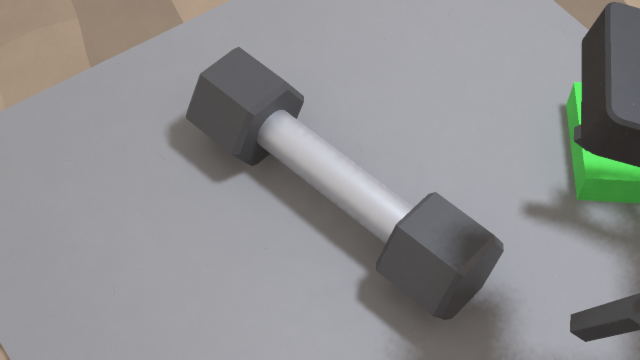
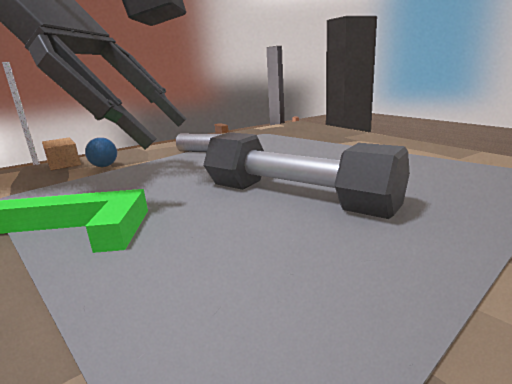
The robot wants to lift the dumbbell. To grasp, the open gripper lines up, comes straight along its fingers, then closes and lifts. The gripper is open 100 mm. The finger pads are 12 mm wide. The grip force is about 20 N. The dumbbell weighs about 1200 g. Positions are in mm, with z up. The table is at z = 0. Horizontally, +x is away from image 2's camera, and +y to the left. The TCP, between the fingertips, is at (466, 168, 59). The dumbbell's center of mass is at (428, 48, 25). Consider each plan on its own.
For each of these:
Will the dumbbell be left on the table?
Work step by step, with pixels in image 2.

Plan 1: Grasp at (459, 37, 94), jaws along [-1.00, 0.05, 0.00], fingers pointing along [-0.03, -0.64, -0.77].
Open fingertips: (305, 92) and (297, 84)
Their height above the table: 94 mm
Way in: clear.
Between the pads: nothing. They close 61 mm short of it.
Answer: Yes.

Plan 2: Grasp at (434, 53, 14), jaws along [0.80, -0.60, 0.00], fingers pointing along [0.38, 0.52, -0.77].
Open fingertips: (257, 195) and (313, 164)
Their height above the table: 14 mm
Way in: clear.
The fingers overlap it by 34 mm from their tips.
Width at the pads: 23 mm
Once gripped, the pads press on it head-on.
Weight: about 1200 g
Center of mass: (295, 168)
The pads can hold that.
Answer: No.
